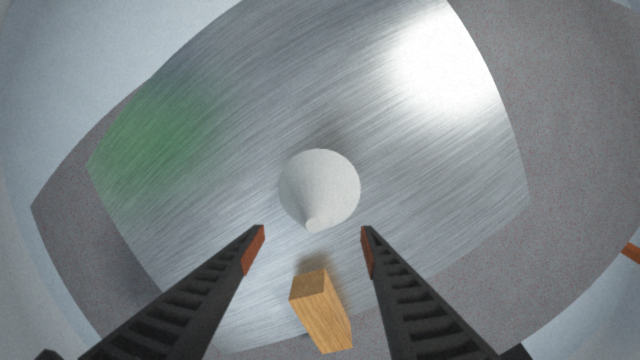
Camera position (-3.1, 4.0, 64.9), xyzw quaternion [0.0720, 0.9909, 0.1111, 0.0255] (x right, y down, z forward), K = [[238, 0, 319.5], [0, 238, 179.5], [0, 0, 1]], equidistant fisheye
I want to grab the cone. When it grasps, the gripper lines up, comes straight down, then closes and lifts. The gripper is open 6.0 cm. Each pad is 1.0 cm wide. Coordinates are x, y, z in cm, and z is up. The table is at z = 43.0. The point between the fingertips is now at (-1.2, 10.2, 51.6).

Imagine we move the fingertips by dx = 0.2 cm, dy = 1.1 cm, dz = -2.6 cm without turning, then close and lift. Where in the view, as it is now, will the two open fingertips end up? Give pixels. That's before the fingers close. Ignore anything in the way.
(274, 230) and (354, 231)

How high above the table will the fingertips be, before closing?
6.0 cm

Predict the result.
It slips out as the fingers close.

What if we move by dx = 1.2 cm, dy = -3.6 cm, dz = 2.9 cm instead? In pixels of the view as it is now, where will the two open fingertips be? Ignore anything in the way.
(212, 192) and (334, 194)

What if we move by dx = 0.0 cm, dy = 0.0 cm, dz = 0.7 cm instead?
(262, 236) and (361, 238)

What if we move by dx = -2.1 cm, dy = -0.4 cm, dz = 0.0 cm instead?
(295, 223) and (393, 222)

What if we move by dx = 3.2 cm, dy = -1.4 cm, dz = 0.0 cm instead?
(214, 216) and (305, 219)
